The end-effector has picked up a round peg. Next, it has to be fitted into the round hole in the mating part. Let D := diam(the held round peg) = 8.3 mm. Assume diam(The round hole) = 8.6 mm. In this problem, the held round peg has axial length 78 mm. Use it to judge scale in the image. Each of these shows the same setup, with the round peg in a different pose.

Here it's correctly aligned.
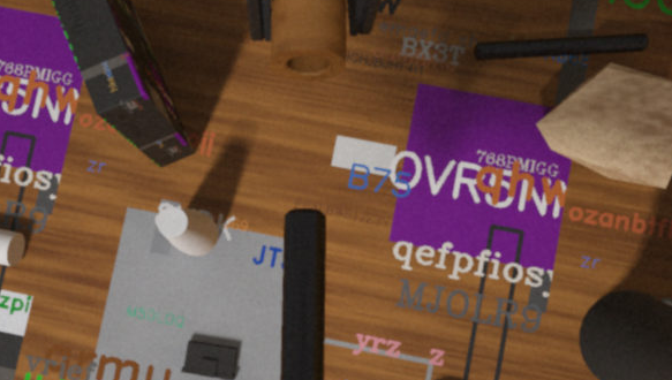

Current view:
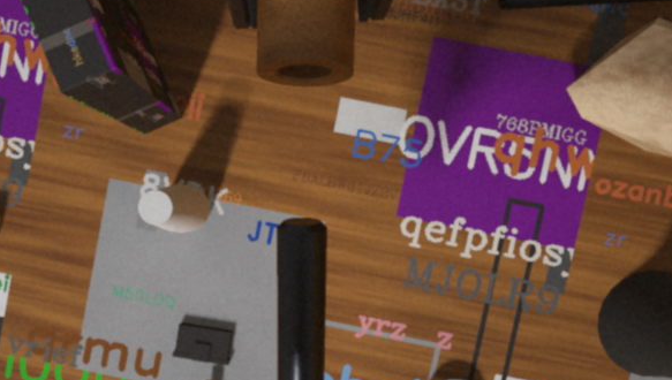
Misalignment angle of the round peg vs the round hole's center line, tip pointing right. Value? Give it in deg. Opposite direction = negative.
-1
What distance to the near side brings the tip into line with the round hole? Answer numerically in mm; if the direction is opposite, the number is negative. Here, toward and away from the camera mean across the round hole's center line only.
4

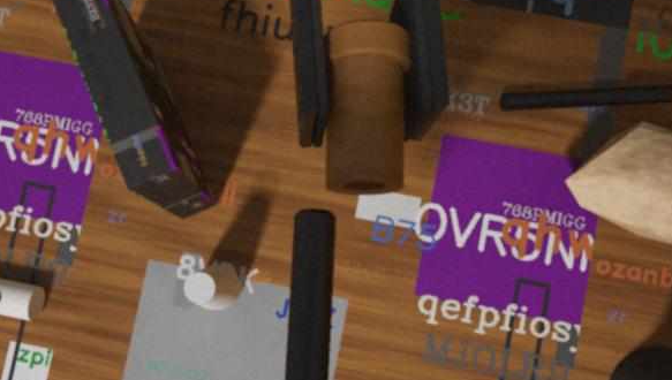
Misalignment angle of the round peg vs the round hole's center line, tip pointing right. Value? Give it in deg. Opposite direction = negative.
2

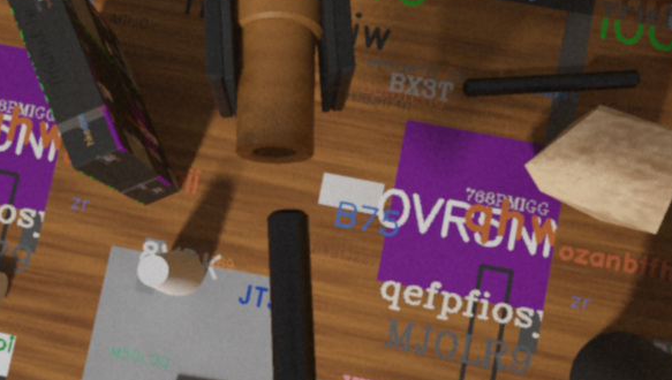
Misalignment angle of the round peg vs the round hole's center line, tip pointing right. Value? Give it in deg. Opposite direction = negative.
-4
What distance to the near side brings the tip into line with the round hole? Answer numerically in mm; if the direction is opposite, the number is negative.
3

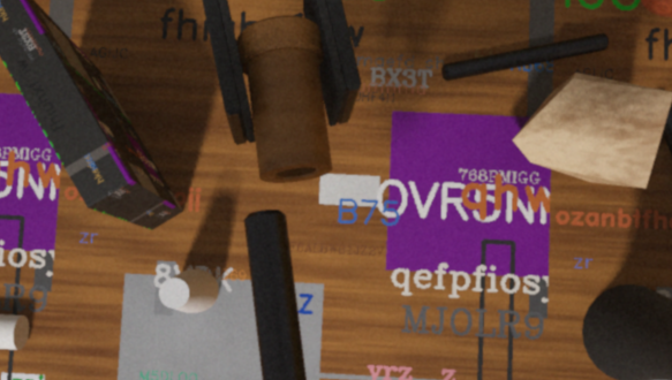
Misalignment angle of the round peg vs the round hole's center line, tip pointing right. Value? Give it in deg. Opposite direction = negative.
0
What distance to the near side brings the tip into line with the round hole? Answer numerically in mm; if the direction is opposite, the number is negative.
-7

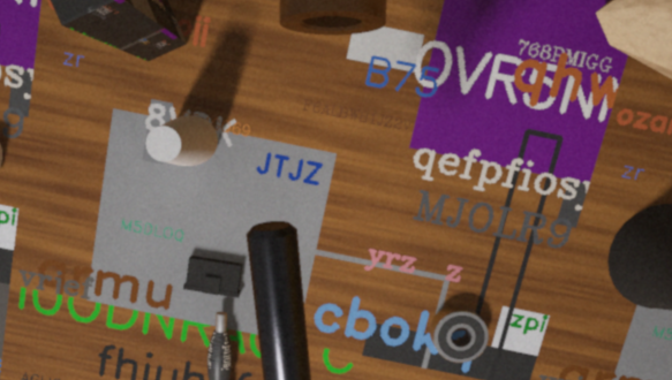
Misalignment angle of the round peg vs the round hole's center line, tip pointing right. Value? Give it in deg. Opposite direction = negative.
-7
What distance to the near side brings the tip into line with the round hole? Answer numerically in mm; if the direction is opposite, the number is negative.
5

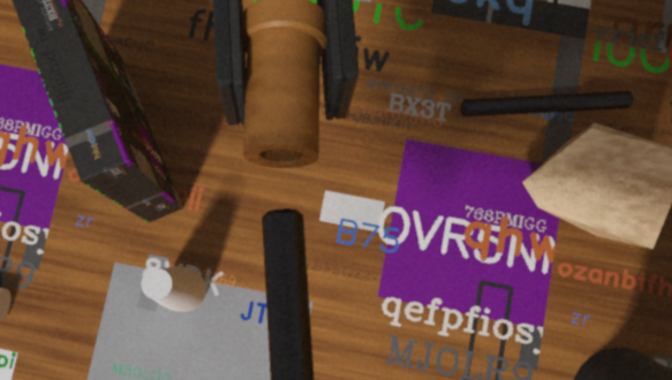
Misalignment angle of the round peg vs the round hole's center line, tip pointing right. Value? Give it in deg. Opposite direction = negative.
-5
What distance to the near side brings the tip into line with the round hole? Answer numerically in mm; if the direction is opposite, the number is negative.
-1

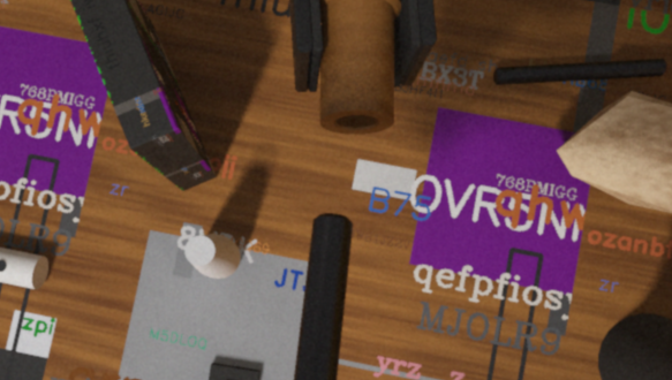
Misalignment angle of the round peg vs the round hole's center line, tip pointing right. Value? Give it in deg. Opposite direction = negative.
5
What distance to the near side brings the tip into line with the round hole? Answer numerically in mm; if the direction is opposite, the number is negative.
1
